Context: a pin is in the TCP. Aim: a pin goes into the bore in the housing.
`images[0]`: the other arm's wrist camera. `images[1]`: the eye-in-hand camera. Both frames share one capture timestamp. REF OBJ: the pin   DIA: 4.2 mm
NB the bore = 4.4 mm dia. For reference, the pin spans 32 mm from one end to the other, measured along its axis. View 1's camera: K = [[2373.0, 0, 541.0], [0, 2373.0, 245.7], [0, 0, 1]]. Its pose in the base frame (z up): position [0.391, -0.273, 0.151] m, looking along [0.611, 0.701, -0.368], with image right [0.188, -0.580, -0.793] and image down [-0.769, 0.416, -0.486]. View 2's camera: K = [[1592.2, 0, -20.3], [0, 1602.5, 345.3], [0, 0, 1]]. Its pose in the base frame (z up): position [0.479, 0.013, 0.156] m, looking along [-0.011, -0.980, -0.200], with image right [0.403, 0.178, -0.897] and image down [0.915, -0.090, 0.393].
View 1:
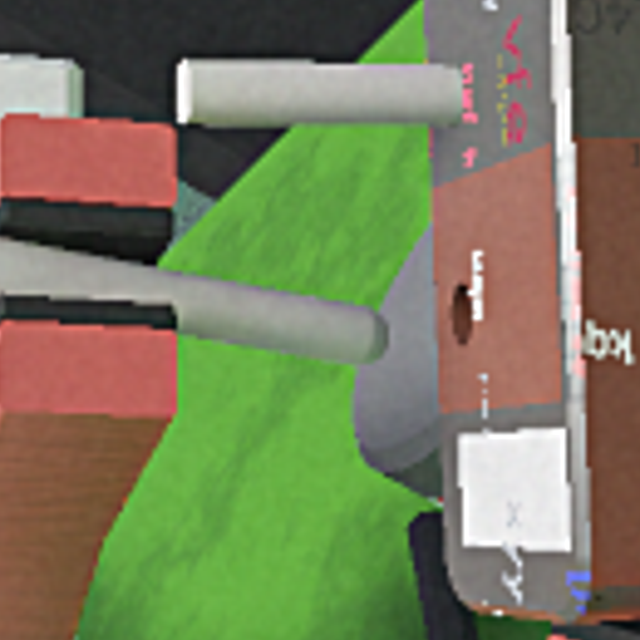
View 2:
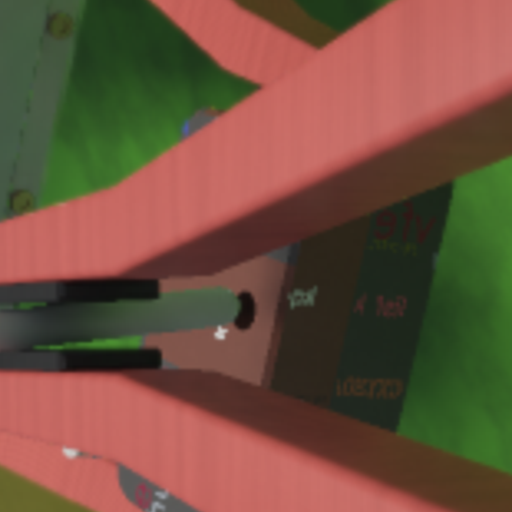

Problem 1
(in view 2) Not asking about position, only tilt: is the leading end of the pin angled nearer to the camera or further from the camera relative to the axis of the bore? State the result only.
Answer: Nearer
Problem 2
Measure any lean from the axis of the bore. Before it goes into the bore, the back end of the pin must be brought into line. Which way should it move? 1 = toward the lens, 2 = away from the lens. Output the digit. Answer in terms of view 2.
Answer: 1
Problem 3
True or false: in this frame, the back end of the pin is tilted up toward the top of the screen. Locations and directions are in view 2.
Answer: False
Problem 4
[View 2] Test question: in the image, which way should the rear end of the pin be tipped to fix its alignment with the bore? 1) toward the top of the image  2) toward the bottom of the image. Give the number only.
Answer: 1
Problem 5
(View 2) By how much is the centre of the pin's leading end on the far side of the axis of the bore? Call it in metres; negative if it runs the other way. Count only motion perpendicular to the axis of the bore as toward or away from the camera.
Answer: -0.0043
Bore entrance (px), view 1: (461, 314)
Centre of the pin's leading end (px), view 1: (387, 341)
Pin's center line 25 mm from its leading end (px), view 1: (33, 277)
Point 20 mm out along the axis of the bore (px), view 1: (173, 320)
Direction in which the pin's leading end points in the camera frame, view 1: [0.90, 0.18, 0.40]
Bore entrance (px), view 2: (243, 310)
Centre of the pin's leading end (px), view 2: (236, 304)
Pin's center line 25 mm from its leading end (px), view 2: (19, 328)
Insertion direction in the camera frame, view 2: [0.89, 0.05, 0.45]
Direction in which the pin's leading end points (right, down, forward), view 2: [0.93, -0.11, 0.34]
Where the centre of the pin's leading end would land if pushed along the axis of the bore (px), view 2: (267, 307)
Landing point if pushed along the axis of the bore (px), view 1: (443, 339)
